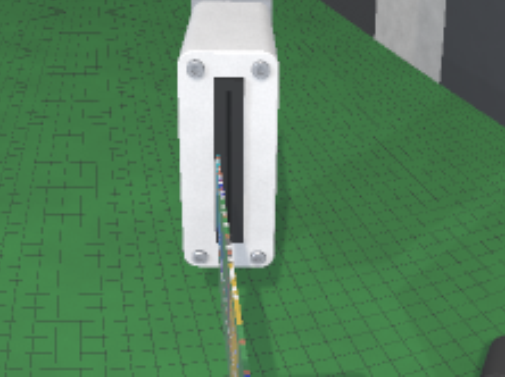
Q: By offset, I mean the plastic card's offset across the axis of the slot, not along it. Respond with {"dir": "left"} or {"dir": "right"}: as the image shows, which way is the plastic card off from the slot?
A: {"dir": "left"}

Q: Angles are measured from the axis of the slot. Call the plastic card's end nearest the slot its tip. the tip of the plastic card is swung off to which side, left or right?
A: left

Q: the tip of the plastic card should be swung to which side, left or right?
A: right

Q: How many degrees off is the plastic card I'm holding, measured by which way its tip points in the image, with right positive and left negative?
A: -5°

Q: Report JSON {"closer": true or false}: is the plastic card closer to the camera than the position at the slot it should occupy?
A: {"closer": false}
